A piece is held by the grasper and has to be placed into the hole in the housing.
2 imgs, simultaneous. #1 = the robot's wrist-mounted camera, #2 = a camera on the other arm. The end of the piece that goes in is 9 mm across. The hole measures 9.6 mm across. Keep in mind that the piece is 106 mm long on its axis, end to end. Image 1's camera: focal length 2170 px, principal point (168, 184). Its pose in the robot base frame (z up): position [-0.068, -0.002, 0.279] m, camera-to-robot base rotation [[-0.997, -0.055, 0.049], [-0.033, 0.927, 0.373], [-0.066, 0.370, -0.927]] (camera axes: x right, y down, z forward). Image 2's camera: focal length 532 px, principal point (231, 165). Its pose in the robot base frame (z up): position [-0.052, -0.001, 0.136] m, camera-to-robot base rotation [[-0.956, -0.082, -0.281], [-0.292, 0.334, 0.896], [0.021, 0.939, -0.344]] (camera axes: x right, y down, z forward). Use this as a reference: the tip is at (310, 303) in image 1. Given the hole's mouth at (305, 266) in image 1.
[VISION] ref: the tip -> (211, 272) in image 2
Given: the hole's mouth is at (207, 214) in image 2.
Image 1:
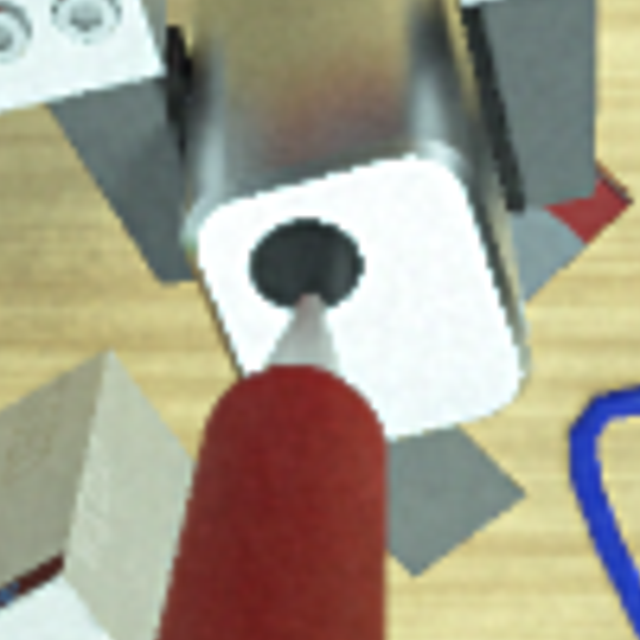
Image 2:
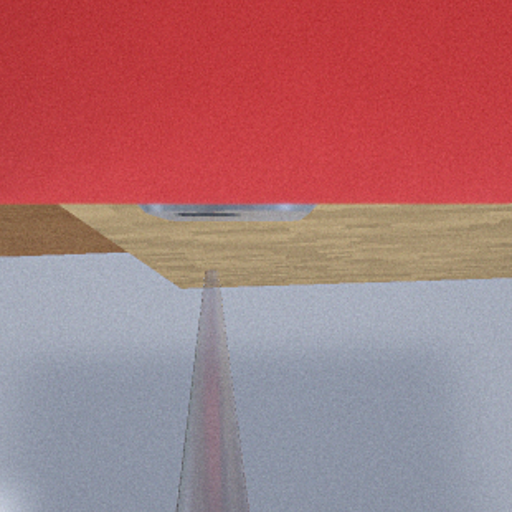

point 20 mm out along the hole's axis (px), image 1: (310, 422)
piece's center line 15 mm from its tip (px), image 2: (212, 392)
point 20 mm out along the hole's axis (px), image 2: (206, 362)
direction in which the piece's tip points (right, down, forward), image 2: [-0.02, -0.89, 0.46]
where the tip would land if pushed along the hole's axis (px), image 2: (212, 213)
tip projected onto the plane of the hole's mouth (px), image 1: (308, 246)

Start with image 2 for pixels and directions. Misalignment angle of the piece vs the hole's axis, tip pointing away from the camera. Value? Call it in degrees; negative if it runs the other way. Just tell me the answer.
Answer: 18.5

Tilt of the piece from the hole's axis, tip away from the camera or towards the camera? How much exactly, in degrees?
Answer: 18.5° away

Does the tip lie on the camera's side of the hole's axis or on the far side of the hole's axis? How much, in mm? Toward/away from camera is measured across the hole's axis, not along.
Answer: 1.9 mm to the camera's side

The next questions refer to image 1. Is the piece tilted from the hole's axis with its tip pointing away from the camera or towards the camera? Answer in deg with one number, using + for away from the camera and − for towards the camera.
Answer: 18.4

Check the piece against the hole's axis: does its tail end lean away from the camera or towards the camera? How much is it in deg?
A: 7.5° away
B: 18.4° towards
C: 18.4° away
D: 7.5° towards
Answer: B

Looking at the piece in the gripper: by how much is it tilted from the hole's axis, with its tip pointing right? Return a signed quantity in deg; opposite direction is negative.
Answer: 2.6

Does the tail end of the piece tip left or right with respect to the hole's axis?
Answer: left
